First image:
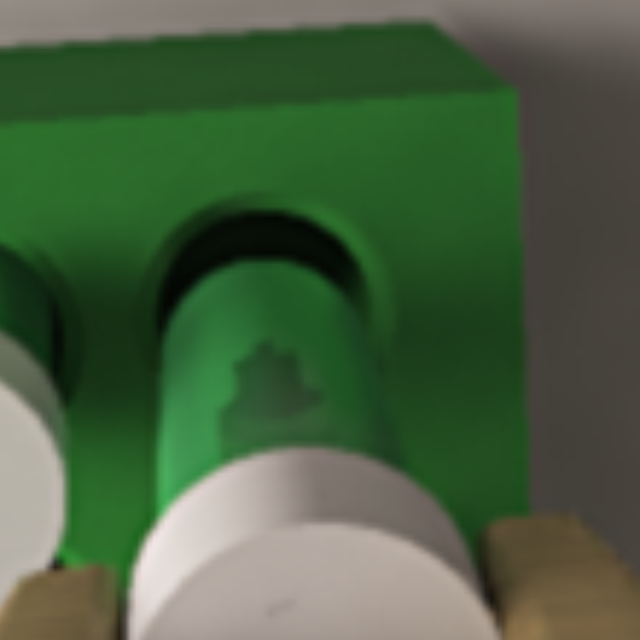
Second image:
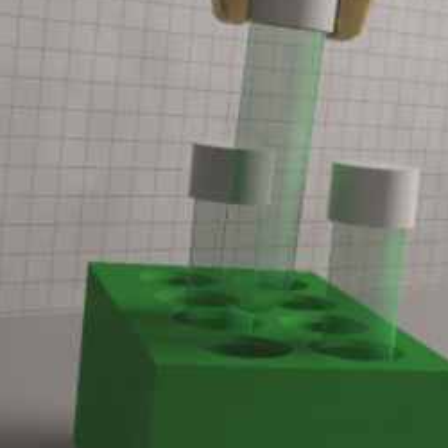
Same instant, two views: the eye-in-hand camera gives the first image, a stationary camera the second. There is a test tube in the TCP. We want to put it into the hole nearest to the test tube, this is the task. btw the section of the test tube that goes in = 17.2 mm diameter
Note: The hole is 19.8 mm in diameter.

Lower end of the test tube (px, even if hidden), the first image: (261, 339)
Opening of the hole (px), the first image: (265, 320)
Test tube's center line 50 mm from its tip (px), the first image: (291, 526)
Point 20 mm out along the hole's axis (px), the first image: (284, 378)
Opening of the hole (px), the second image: (243, 346)
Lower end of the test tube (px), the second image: (251, 311)
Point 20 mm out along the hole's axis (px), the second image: (251, 261)
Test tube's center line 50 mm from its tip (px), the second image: (278, 97)
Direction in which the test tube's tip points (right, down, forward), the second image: [-0.13, 0.99, 0.07]
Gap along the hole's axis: 8 mm
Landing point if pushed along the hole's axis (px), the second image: (247, 346)
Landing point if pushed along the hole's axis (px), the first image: (255, 316)

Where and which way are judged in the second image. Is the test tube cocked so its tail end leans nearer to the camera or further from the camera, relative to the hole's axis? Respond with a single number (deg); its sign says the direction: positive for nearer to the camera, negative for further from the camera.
-1

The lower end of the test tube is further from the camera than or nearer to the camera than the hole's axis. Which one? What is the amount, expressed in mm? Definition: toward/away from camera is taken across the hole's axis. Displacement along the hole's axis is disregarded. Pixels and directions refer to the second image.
0 mm
